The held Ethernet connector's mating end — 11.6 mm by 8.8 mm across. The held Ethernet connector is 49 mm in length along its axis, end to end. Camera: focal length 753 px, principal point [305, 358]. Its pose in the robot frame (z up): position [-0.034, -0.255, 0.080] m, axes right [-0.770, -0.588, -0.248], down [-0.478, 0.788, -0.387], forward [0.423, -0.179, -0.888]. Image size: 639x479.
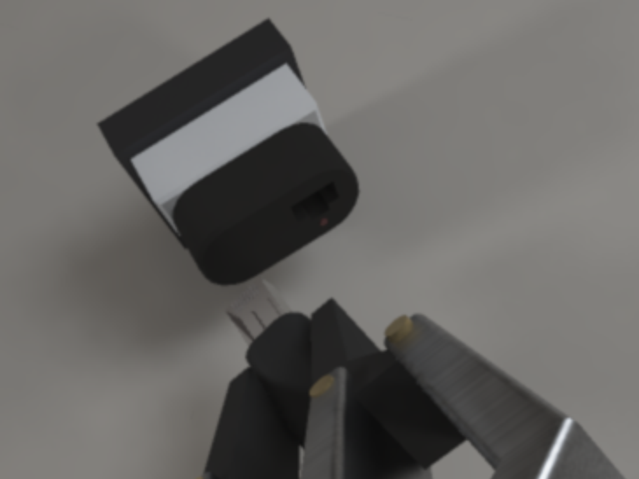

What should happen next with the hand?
Swing the held Ethernet connector's tail end 4 degrees left and 6 degrees to the far side, pivoting on its tip. Twist it 16 degrees clockwise, as seen from its tail end. Move the held Ethernet connector 25.8 mm right and 1.9 mm to the near side. Then guide it straight in.
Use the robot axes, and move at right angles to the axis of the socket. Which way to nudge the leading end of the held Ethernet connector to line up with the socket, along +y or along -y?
-y
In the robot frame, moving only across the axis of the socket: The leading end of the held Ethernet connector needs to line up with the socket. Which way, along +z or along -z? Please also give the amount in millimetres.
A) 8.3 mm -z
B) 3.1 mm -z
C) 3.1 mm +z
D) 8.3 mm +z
C
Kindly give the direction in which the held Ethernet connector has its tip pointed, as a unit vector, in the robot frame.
[0.93, -0.35, -0.11]
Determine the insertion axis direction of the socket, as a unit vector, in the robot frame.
[0.91, -0.41, 0.00]
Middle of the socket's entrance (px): [315, 202]
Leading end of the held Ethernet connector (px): [249, 297]
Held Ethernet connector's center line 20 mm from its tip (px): [288, 353]
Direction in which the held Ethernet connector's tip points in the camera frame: [-0.48, -0.68, 0.55]
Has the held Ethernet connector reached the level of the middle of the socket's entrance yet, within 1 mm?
No
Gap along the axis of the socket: 11.4 mm
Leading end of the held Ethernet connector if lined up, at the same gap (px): [337, 234]
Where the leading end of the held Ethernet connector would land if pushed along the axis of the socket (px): [229, 263]
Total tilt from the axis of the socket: 7 degrees
